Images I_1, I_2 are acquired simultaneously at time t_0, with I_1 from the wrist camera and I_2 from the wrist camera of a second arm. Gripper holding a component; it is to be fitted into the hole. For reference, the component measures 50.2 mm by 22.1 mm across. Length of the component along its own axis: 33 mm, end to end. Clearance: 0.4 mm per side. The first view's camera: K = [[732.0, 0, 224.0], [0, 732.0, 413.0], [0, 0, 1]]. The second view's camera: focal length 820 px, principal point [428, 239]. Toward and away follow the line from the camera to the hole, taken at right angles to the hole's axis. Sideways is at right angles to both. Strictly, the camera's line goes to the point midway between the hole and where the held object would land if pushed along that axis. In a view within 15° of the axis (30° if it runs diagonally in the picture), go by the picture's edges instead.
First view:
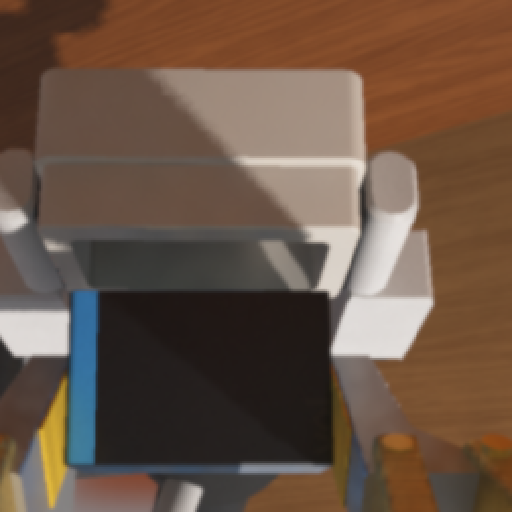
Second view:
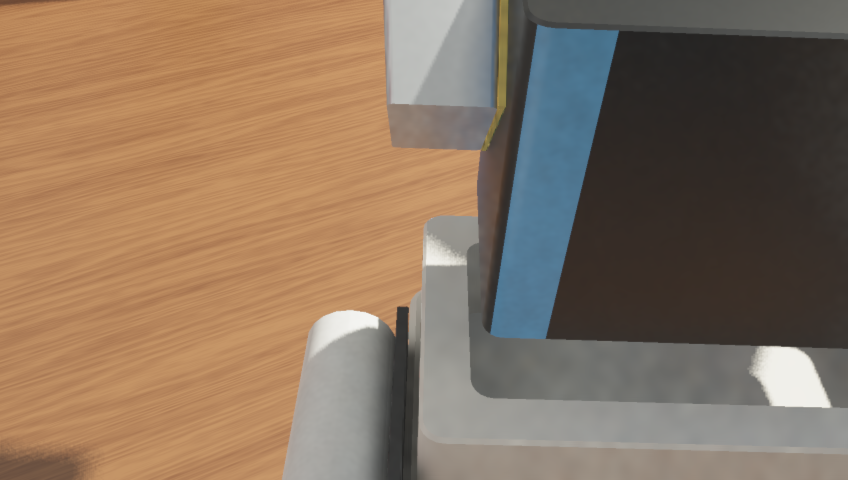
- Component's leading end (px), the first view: [201, 306]
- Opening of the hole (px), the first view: [201, 267]
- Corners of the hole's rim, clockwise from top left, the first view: [67, 240], [331, 242], [317, 290], [88, 288]
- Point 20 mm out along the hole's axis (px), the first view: [199, 358]
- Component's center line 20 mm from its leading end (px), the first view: [200, 403]
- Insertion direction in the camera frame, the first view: [0.01, -0.97, 0.24]
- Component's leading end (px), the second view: [726, 257]
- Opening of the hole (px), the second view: [703, 318]
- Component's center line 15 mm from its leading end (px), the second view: [777, 145]
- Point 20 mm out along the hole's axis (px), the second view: [757, 170]
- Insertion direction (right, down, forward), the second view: [-0.03, 0.75, 0.67]
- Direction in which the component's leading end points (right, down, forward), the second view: [-0.03, 0.67, 0.74]
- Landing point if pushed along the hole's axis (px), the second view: [704, 317]
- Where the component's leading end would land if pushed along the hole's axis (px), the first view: [202, 266]
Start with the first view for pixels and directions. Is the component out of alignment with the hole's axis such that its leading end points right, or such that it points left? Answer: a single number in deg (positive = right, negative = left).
-1
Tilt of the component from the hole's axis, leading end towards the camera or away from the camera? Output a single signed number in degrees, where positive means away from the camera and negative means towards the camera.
-6
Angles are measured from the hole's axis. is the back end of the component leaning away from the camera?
yes
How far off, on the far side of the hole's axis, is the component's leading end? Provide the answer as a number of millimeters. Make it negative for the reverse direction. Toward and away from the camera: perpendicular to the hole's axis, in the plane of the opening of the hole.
-0.2
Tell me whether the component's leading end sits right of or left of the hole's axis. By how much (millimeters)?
0.1 mm right
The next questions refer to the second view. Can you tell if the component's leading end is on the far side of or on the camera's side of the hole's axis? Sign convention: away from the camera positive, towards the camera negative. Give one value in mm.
0.2
